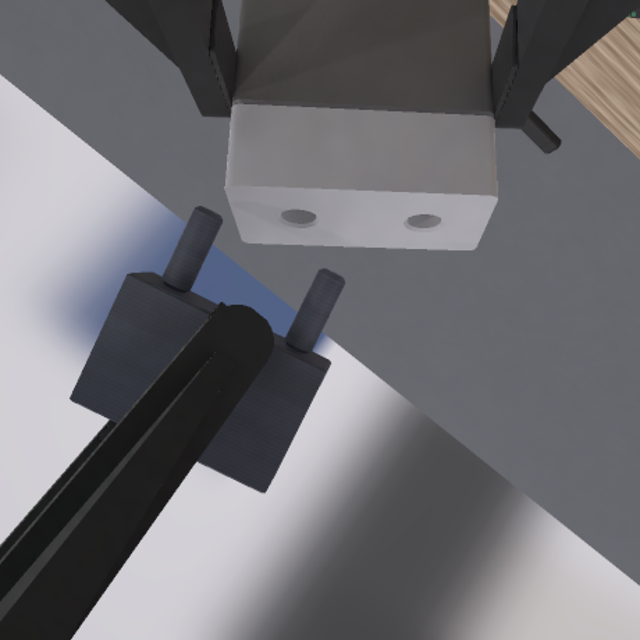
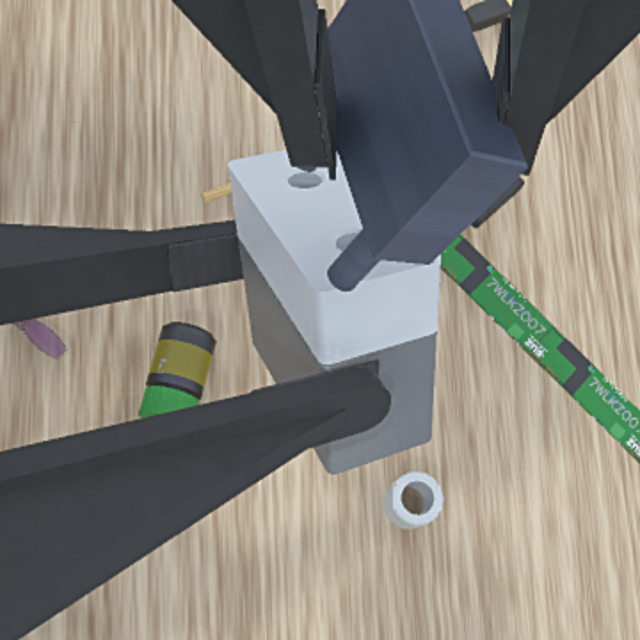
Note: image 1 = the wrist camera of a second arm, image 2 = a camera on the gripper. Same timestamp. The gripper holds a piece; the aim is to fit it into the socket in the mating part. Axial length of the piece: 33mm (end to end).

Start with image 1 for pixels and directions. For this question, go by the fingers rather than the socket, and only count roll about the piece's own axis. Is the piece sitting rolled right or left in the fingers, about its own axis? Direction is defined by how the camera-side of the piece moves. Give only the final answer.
left

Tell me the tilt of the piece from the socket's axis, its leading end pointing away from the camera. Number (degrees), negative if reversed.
-26

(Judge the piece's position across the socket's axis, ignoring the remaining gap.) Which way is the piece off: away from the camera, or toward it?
toward

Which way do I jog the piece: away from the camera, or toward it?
away
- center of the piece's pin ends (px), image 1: (272, 241)
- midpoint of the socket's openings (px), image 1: (361, 221)
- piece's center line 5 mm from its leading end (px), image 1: (257, 272)
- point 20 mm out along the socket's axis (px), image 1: (359, 341)
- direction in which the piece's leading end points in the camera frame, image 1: [0.45, -0.89, -0.09]
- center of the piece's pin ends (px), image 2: (320, 219)
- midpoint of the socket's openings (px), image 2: (328, 207)
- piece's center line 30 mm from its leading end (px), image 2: (441, 69)
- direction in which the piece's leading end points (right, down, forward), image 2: [-0.58, 0.43, 0.69]
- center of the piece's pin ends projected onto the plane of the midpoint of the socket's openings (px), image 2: (322, 261)
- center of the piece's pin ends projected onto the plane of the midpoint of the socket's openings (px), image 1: (275, 199)
